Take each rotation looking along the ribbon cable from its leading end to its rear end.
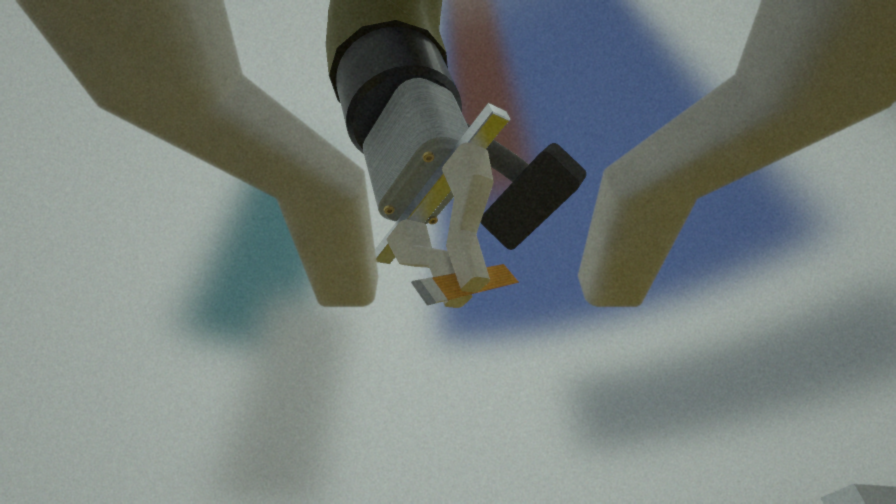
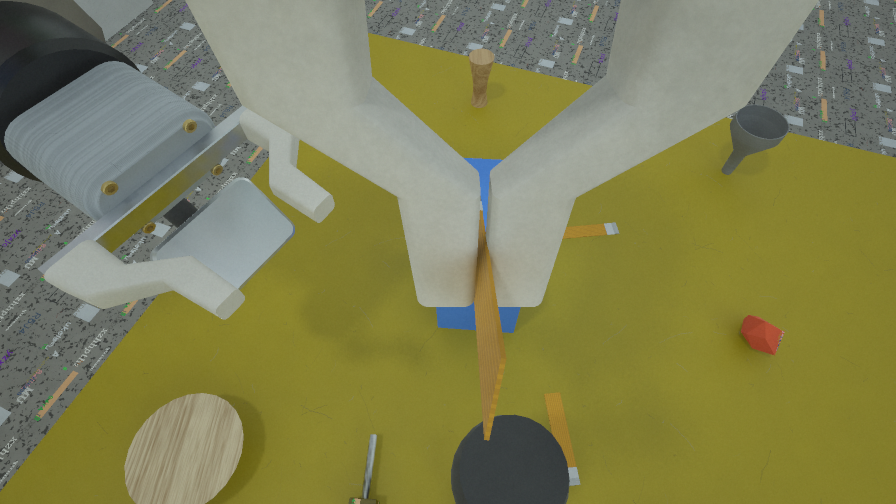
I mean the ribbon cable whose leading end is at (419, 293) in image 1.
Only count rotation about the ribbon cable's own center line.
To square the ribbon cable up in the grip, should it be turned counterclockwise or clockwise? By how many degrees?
Clockwise, 7 deg

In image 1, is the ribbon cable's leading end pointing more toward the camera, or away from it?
Toward
